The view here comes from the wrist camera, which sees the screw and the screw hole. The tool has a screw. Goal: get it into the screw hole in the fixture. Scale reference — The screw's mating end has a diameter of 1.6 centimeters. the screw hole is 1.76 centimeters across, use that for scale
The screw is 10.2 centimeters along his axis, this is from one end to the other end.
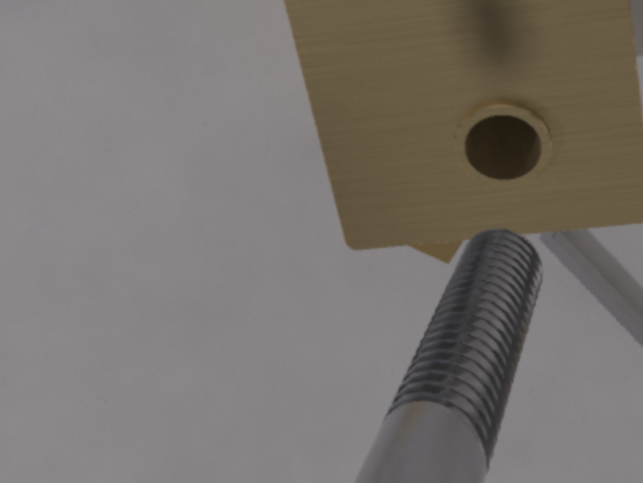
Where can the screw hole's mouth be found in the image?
[502, 147]

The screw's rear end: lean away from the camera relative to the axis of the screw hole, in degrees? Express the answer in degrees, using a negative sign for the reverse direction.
-13.9

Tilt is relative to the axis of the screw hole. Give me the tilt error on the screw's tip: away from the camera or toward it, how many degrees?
Away from the camera, 13.9°

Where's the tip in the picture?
[502, 265]

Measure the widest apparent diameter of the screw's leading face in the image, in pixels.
79 px

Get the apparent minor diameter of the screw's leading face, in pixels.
68 px

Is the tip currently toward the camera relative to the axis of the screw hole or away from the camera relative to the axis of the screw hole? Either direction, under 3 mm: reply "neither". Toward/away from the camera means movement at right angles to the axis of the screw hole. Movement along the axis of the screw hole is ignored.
neither

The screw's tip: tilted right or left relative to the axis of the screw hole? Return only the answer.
right

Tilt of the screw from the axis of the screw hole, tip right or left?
right

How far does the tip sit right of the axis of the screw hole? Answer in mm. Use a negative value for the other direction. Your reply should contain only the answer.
-0.2

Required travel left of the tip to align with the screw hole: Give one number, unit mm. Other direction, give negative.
-0.2

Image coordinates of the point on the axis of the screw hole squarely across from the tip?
[503, 264]

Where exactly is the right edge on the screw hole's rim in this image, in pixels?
[541, 148]

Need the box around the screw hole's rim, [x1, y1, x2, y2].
[464, 114, 541, 180]
